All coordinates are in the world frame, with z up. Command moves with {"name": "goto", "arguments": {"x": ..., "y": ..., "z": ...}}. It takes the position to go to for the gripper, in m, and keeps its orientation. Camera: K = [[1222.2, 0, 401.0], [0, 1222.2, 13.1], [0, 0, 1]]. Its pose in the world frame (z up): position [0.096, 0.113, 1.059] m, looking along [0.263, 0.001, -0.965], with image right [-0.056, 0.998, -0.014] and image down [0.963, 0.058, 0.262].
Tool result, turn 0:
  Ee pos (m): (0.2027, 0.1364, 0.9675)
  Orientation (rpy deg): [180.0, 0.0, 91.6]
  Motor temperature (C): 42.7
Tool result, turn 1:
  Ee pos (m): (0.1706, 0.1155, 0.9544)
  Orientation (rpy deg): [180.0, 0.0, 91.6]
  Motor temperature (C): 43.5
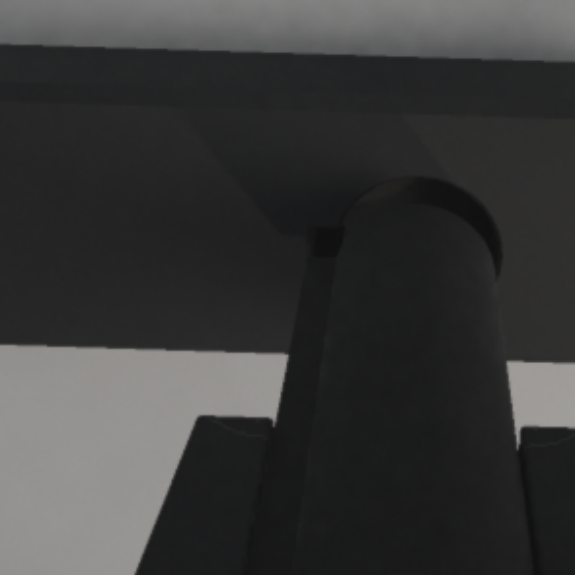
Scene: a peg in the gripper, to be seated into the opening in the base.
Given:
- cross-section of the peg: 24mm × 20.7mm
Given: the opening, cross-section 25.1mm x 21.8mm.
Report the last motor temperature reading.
43.5 C

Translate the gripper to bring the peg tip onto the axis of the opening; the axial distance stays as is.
{"name": "goto", "arguments": {"x": 0.1704, "y": 0.1158, "z": 0.9544}}

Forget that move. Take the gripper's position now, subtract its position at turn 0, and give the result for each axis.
(-0.0321, -0.0209, -0.0131)
